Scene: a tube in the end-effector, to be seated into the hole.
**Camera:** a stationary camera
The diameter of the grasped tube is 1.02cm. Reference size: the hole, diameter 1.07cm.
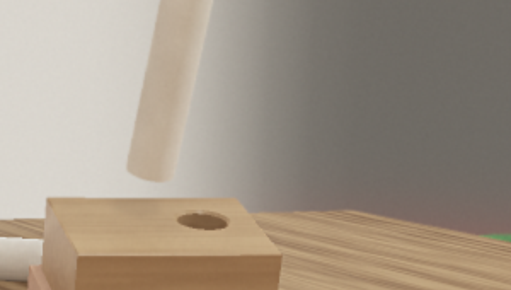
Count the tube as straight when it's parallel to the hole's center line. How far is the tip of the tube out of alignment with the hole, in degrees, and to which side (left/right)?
6 degrees, left
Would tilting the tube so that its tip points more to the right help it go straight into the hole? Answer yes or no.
yes
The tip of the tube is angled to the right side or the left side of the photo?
It is angled to the left side.
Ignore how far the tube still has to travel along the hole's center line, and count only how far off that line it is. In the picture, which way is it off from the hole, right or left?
left
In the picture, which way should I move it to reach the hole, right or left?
right
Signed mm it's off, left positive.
12 mm
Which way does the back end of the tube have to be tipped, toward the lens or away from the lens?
Away from the lens
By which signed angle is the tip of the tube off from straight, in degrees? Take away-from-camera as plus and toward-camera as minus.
+4°
